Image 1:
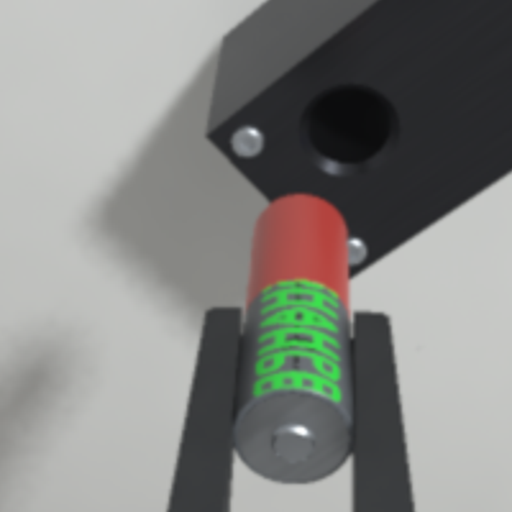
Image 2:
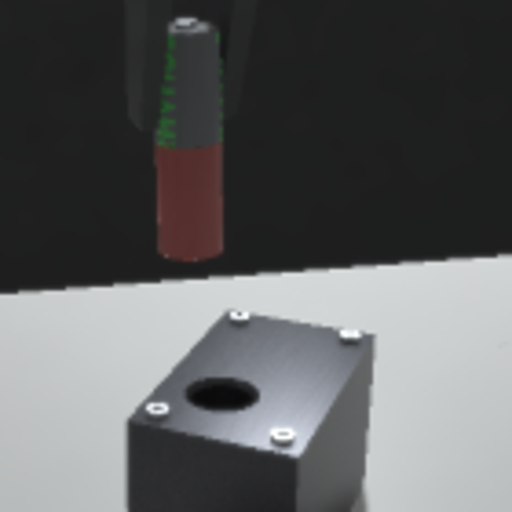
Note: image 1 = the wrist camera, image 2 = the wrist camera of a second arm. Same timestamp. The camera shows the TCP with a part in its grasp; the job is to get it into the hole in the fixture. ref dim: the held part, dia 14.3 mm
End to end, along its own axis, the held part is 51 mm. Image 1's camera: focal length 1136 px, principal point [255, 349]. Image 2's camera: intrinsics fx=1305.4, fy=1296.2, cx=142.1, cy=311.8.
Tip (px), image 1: [299, 236]
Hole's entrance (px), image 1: [349, 130]
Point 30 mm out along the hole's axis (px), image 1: [352, 217]
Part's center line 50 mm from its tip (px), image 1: [293, 439]
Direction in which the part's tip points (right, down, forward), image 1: [0.05, -0.55, 0.83]
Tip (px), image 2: [190, 251]
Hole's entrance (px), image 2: [222, 394]
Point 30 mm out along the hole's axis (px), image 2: [224, 278]
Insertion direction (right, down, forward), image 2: [0.00, 0.91, 0.41]
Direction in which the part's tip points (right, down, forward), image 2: [0.03, 0.93, 0.36]
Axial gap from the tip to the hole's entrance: 37.8 mm
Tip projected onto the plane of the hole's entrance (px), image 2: [189, 399]
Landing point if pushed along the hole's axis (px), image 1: [303, 124]
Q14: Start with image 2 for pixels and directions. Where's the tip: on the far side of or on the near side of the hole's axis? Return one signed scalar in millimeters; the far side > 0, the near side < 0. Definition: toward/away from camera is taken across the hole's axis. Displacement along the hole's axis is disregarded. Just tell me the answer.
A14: -3.0
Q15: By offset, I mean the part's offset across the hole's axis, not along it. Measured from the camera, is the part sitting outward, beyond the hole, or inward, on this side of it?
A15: Inward
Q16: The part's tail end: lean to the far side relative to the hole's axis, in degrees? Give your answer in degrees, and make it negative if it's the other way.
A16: 3.3
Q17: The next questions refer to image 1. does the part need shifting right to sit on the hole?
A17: yes
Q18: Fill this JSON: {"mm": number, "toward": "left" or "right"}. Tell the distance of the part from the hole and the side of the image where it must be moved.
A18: {"mm": 8.2, "toward": "right"}
